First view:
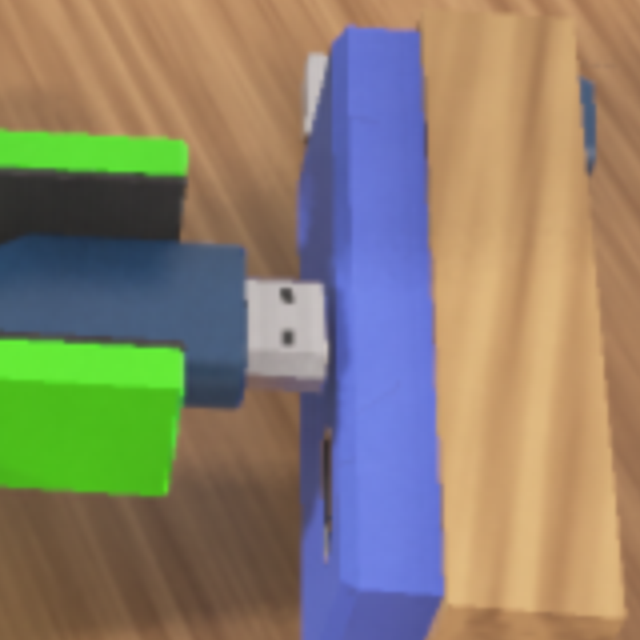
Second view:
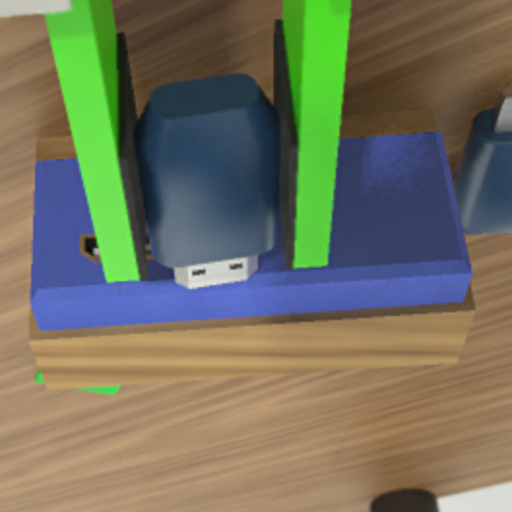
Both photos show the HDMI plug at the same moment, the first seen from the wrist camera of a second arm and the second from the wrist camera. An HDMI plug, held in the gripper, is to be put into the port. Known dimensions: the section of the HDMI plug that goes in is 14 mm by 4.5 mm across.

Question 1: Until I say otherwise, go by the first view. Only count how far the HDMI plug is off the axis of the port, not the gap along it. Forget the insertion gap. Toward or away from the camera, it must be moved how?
Toward the camera

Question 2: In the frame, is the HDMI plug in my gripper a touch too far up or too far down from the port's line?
up

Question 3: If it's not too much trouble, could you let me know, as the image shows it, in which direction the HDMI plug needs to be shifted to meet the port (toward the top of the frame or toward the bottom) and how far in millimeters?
Toward the bottom of the frame, 18 mm

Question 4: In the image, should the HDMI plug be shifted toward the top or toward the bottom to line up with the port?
Toward the bottom
